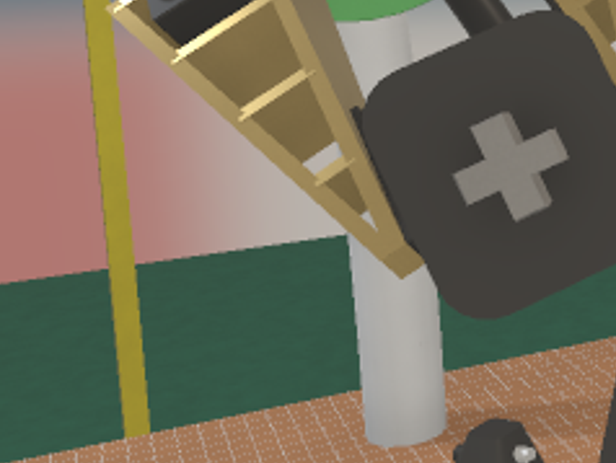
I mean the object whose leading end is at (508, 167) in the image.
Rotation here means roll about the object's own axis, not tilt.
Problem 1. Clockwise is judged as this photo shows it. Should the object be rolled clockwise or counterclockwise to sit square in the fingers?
Counterclockwise
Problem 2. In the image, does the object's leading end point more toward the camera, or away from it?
Toward
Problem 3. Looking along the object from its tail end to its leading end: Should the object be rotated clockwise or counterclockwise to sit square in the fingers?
Clockwise
